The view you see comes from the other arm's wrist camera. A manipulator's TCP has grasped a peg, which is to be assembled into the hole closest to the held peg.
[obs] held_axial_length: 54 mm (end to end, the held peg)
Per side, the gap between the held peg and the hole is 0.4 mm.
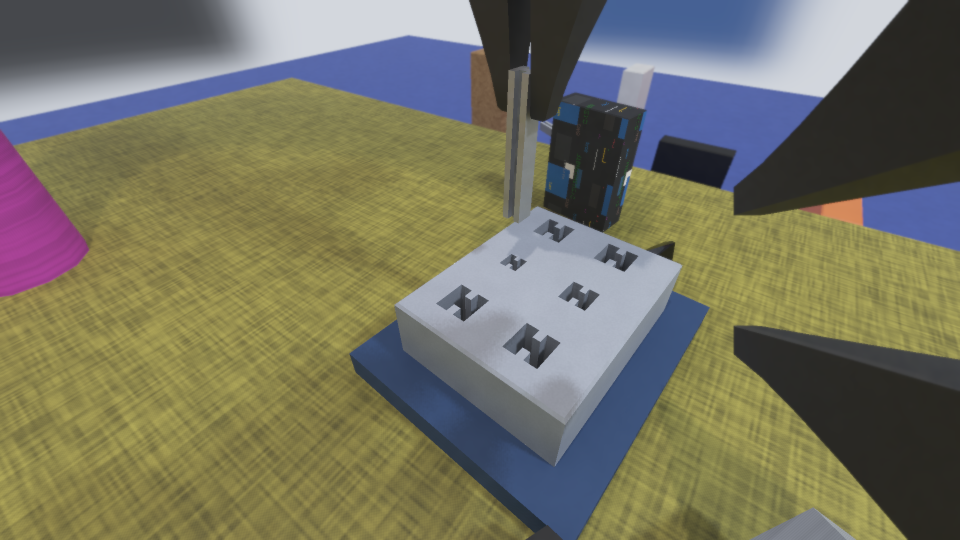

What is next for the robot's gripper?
It's lined up and straight, so push it straight in.

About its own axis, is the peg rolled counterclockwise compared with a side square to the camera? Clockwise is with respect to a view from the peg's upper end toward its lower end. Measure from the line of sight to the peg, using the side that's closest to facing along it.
no

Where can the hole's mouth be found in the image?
(513, 262)

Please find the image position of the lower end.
(516, 215)

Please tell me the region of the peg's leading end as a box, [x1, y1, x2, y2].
[502, 209, 530, 222]

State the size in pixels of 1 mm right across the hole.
2.3

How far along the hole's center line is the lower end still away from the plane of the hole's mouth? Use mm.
23.6 mm

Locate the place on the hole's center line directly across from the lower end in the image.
(516, 216)

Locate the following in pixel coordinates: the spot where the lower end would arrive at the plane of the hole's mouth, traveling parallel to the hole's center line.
(513, 262)
